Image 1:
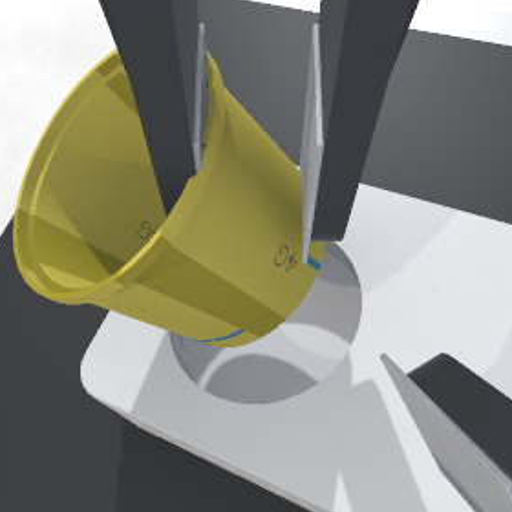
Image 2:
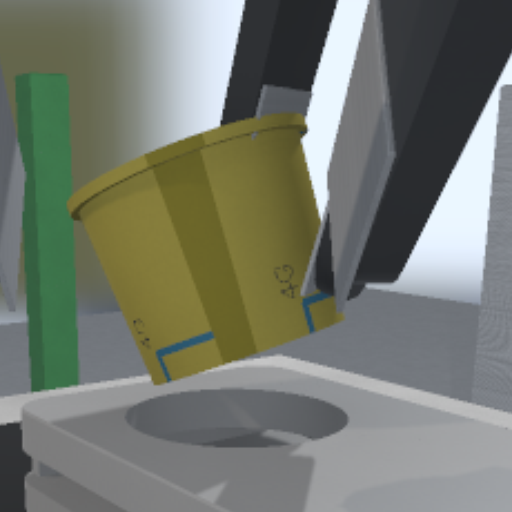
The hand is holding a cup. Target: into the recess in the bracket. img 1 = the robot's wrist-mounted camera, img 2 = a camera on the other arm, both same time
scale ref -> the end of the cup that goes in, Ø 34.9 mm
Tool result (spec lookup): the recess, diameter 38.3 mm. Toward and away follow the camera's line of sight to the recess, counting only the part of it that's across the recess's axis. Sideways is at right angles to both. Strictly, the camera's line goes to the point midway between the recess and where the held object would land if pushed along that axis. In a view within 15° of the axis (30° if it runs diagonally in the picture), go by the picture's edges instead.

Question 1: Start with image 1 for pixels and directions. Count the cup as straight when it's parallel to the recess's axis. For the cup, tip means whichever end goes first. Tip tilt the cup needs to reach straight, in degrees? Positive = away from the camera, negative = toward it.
+10°
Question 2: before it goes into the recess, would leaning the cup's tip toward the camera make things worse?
yes
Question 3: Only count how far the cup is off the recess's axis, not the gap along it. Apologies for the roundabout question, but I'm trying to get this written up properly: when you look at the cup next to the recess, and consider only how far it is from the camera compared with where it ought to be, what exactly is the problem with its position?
It's too far from the camera
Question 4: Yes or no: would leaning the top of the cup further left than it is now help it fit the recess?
no
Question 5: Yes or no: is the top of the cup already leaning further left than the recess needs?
yes
